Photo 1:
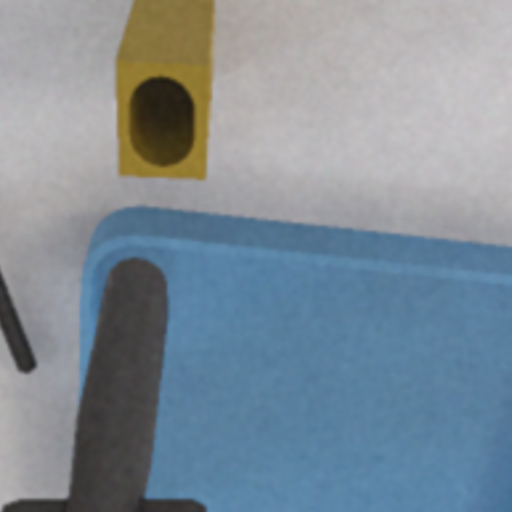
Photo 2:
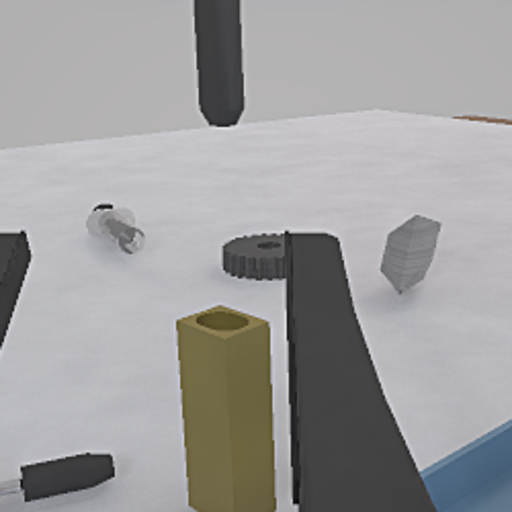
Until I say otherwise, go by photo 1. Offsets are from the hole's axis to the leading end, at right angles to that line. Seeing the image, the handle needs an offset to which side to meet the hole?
The left
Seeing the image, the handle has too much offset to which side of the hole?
The right
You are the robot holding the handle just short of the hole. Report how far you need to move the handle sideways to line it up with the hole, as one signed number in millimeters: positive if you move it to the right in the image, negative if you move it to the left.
-1 mm
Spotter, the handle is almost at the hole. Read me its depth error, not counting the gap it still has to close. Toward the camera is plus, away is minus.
-4 mm
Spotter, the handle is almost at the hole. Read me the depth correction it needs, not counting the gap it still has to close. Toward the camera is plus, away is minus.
+4 mm
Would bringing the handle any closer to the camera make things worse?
No
